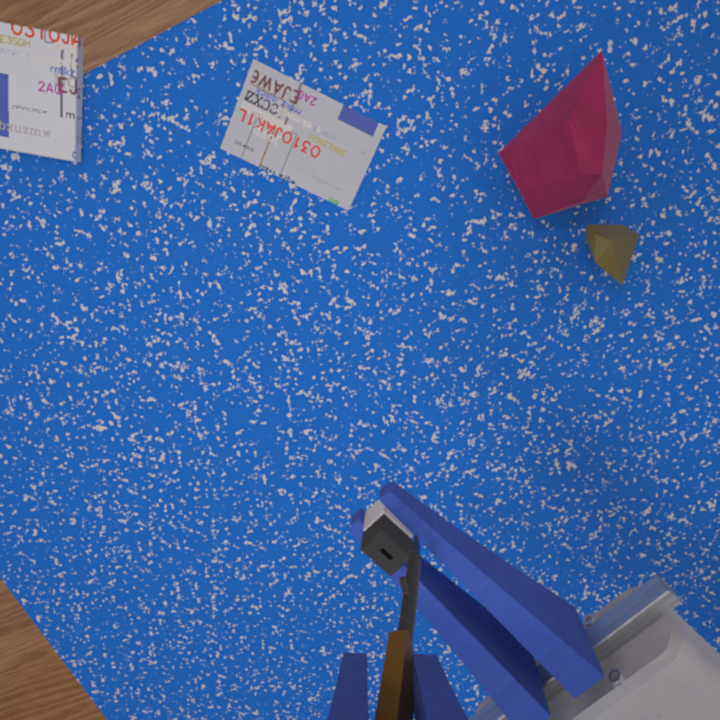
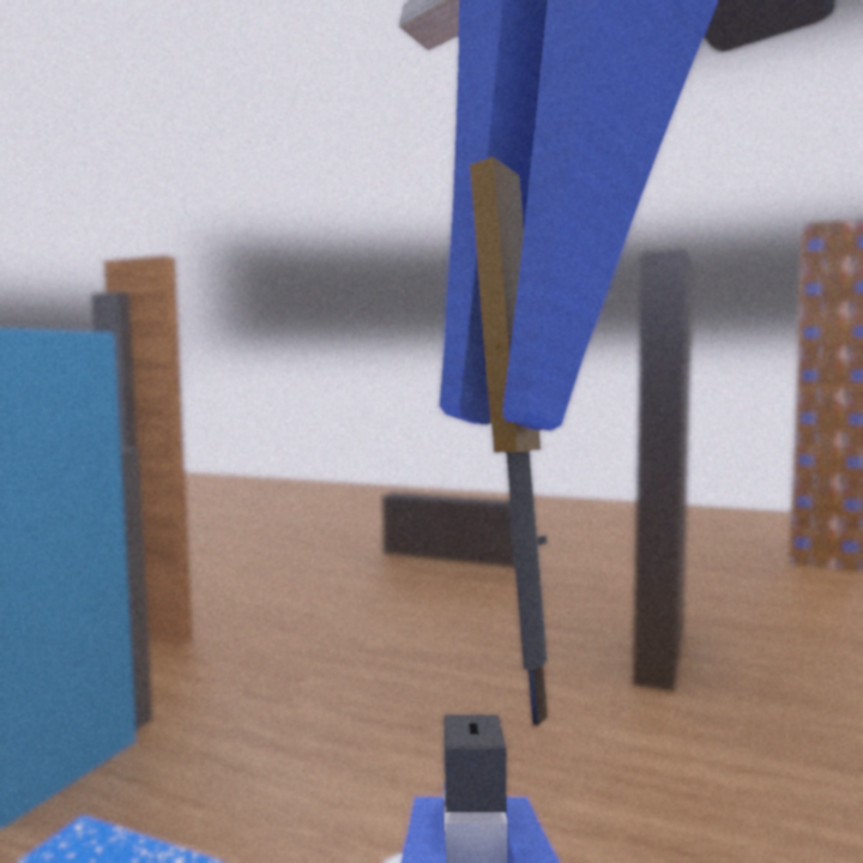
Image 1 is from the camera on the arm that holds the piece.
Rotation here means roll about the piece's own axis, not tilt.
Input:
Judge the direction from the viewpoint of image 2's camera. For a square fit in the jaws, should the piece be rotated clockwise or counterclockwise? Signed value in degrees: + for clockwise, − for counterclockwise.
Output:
15

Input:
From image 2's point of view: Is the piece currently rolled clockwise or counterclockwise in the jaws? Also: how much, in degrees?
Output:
counterclockwise, 15°

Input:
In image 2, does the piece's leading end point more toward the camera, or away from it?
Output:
away

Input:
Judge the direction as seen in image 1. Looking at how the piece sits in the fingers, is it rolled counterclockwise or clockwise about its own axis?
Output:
counterclockwise

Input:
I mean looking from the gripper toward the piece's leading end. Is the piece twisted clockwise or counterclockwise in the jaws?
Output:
counterclockwise
